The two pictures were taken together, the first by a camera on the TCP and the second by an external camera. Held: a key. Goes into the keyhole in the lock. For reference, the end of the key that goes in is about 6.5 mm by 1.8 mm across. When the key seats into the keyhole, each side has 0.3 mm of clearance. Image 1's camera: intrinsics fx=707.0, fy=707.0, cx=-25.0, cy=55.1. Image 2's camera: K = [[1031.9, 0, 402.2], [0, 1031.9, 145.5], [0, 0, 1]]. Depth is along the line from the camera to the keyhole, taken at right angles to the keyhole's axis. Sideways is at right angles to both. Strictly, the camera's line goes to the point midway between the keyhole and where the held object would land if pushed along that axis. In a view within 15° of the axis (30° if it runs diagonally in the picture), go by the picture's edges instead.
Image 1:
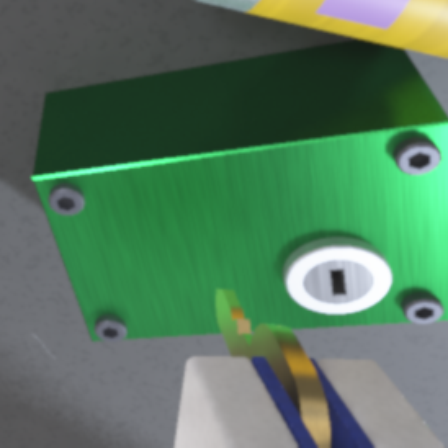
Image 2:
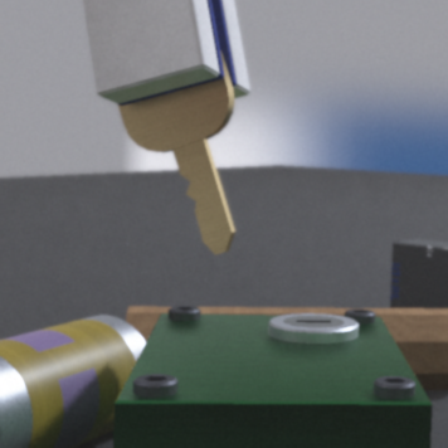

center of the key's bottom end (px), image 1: (221, 294)
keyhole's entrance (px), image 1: (338, 282)
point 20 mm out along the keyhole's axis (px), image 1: (369, 377)
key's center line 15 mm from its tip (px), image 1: (244, 347)
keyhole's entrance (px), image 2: (313, 321)
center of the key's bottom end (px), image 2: (222, 252)
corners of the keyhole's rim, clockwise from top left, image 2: (296, 320), (330, 320), (331, 323), (296, 322)
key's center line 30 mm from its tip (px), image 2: (175, 98)
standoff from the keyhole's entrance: 16.5 mm
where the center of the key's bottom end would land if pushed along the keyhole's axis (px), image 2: (218, 341)
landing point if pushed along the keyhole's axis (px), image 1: (211, 223)

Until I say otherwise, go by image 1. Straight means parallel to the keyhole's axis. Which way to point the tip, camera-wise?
Toward the camera.

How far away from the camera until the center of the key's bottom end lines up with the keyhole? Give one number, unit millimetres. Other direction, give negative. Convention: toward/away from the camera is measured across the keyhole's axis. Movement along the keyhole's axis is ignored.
19.4

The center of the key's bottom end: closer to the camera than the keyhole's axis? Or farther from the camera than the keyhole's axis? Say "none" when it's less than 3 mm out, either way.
closer

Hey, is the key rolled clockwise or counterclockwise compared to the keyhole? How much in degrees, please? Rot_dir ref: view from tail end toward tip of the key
clockwise, 19.3 degrees

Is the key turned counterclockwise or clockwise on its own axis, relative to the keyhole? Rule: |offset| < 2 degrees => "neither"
clockwise

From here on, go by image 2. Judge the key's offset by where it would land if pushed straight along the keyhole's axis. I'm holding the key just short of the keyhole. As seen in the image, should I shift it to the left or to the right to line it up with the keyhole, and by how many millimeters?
To the right, 18.2 mm

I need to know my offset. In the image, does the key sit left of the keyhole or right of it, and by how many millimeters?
Left of it, 18.2 mm
